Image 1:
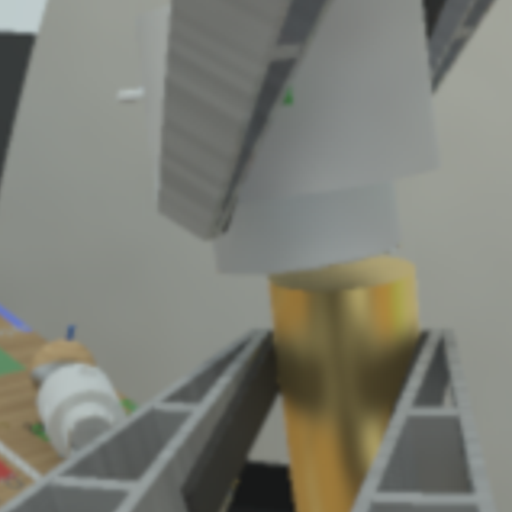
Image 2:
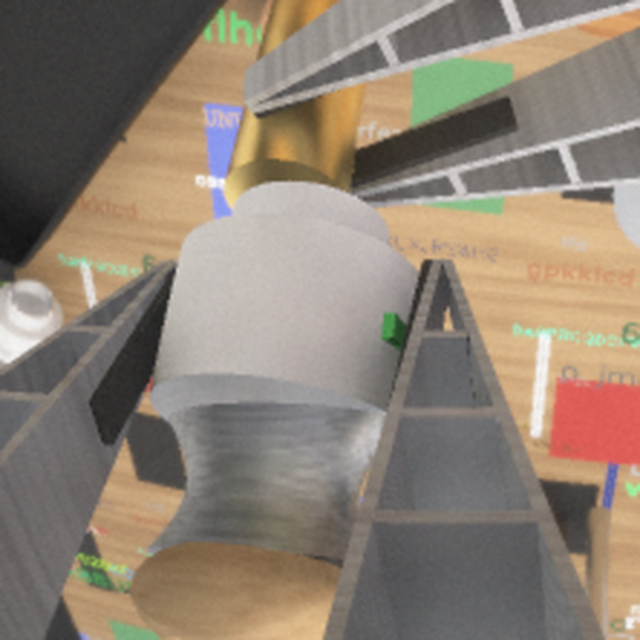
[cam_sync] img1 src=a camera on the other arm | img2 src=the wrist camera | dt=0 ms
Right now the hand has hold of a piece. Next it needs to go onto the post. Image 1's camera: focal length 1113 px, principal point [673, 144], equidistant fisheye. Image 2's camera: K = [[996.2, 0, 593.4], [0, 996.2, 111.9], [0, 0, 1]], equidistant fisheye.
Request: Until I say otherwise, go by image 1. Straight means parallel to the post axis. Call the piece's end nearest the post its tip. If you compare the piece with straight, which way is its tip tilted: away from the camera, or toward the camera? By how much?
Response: Toward the camera, 5 degrees
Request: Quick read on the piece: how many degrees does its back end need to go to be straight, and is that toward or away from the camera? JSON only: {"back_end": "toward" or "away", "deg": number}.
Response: {"back_end": "toward", "deg": 5}
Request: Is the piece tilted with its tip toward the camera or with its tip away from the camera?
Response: It's tilted 5° with its tip toward the camera.
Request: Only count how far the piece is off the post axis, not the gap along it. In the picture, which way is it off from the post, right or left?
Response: left
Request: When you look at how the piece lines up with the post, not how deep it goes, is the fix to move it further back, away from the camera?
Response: Yes
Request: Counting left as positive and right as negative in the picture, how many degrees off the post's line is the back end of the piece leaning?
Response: 4°
